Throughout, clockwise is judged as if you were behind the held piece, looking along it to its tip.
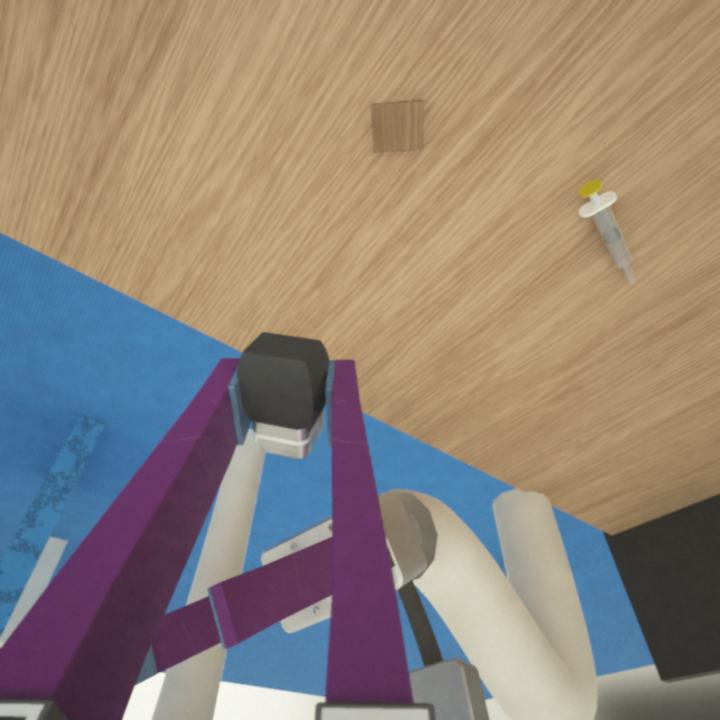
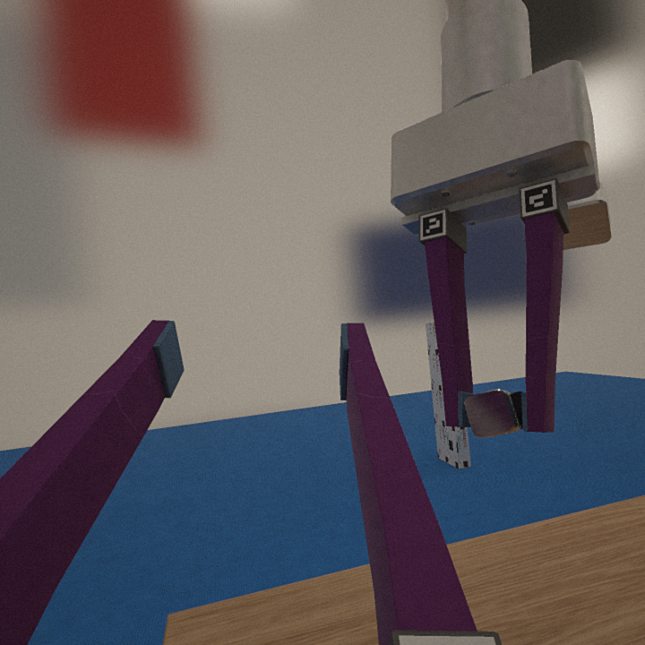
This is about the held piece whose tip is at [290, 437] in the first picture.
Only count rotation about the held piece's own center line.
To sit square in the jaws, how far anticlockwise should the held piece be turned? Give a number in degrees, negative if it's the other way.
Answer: 15
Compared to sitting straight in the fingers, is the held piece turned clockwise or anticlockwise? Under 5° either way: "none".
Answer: Clockwise
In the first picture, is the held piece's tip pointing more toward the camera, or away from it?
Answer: Away
